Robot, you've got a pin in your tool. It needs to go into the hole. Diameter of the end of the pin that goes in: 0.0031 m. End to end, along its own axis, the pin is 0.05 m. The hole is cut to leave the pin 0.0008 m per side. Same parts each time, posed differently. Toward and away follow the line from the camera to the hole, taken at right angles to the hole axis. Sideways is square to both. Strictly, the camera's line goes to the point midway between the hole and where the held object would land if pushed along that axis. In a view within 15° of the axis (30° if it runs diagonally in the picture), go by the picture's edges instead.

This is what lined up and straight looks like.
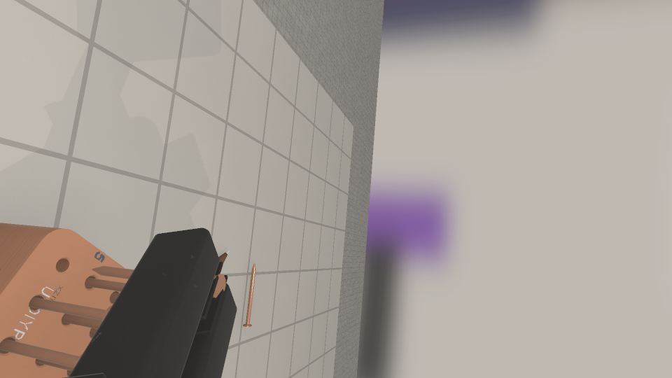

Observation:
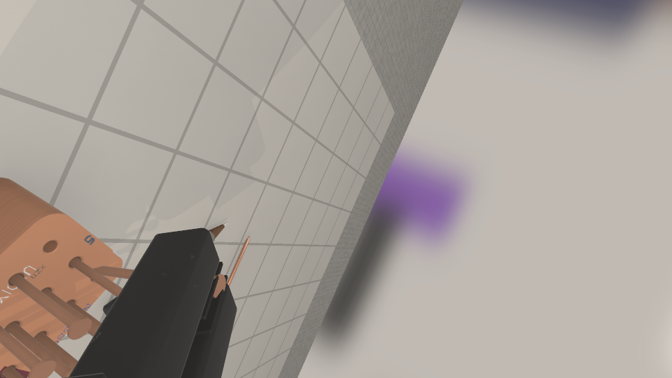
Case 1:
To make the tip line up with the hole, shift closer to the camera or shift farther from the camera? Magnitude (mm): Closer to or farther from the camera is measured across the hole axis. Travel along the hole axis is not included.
0.7 mm closer
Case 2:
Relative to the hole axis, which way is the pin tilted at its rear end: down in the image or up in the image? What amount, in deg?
17° up
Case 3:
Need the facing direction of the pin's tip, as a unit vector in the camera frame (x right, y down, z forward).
[-0.95, -0.03, 0.32]
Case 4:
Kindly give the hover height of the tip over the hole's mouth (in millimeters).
19.5

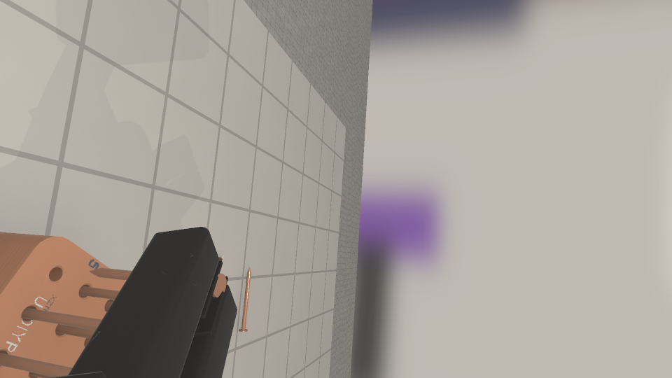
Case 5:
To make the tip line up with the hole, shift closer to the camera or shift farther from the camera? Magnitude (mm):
1.8 mm closer
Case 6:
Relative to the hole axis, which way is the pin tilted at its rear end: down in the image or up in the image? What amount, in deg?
0°
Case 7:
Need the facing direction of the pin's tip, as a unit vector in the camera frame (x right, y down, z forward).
[-0.95, -0.02, 0.30]
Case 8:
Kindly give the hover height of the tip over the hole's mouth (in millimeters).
11.8

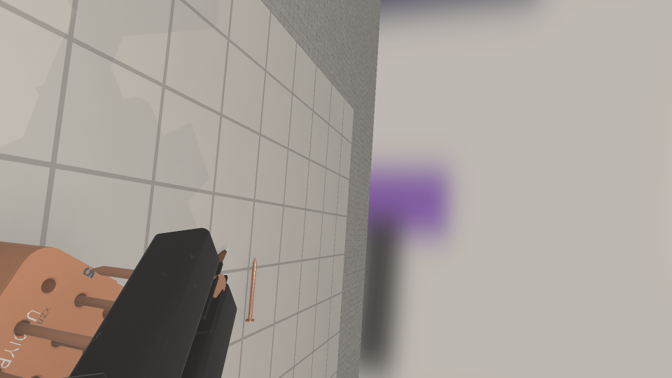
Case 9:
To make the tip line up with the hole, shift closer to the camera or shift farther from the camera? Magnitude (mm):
5.1 mm closer
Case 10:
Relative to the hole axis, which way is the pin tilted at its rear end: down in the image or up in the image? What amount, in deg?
0°
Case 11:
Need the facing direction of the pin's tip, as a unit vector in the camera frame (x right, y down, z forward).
[-0.95, -0.03, 0.32]
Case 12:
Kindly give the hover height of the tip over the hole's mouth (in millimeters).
9.8

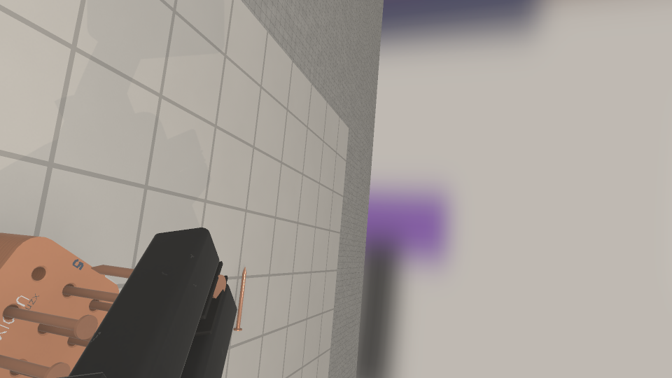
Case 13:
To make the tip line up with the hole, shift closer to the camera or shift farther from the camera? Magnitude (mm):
1.8 mm closer
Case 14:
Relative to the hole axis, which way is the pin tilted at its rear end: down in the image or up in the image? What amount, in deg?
1° down
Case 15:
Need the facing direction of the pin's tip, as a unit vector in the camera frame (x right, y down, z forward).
[-0.95, -0.05, 0.31]
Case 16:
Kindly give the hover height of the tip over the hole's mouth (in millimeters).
20.1

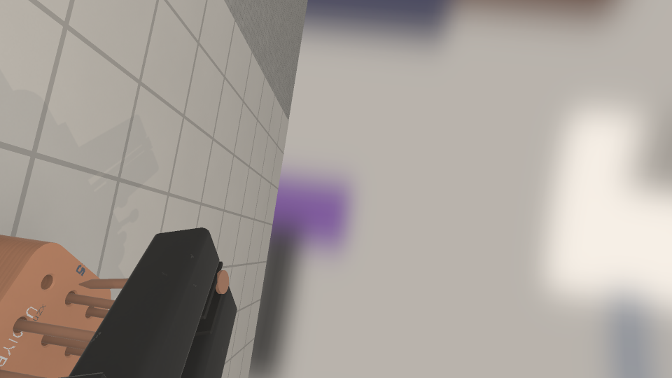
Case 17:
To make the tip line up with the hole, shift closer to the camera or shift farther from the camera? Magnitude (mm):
1.4 mm closer
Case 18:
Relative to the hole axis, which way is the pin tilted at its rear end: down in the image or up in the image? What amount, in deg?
8° up
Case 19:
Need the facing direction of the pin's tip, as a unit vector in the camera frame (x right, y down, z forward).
[-0.98, 0.06, 0.18]
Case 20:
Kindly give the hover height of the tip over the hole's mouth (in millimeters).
9.2

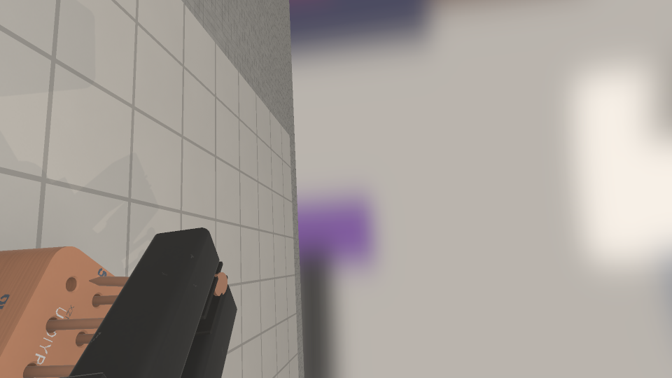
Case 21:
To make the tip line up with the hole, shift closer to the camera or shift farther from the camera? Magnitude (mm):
0.8 mm farther
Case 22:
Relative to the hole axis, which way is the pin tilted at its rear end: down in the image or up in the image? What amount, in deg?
4° down
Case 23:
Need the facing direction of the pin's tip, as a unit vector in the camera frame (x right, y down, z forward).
[-0.96, 0.04, 0.28]
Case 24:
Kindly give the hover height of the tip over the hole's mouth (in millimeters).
6.9

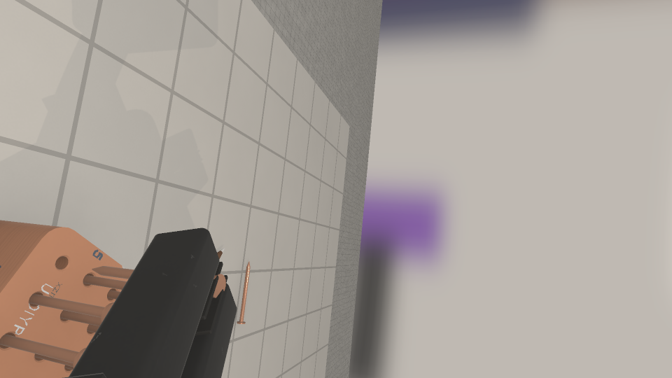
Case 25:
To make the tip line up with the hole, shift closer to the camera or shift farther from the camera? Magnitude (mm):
2.4 mm farther
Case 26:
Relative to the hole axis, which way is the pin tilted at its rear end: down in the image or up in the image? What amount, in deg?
1° up
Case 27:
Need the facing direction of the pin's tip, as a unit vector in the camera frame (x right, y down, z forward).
[-0.95, -0.03, 0.32]
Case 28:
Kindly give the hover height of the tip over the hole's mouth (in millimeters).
16.7
